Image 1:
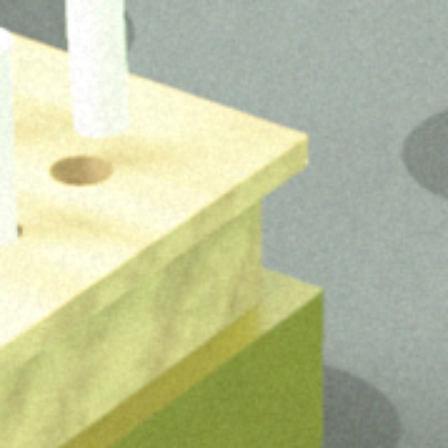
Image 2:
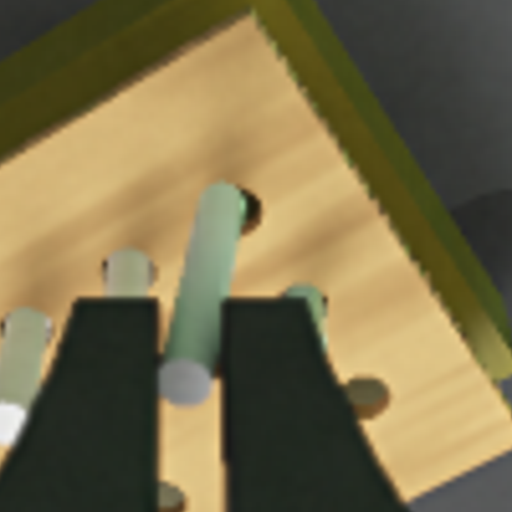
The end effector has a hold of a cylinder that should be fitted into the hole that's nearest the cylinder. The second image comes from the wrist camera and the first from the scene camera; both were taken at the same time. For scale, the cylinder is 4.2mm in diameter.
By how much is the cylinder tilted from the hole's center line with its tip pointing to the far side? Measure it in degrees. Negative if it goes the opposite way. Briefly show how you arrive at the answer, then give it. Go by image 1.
Tip at (102, 125)
10 mm back along its center line: (94, 5)
If it were straight, that would be at (99, 9)
The difference has a component of 4.2 px to the far side
At about 5.94 px/mm, that's 4.2 / 5.94 = 0.7 mm
Its tail end leans asin(0.7 / 10) = 4° that way, so its tip points to the near side
Answer: -4
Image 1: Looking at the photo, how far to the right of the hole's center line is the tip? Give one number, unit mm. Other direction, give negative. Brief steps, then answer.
Tip at (102, 125), hole at (81, 171)
Gap along the axis ≈ 3.0 mm
Pushed straight in, it lands at (102, 159)
Its miss has a component of 21.8 px right
Scale that way ≈ 12.78 px/mm
Offset = 21.8 / 12.78 = 1.7 mm
Answer: 1.7
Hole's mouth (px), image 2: (234, 212)
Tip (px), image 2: (221, 204)
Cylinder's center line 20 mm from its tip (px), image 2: (198, 314)
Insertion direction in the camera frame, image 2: [0.03, -0.50, 0.86]
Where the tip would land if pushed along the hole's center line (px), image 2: (222, 190)
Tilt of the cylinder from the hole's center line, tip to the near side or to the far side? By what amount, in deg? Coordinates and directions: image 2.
1 degree to the near side
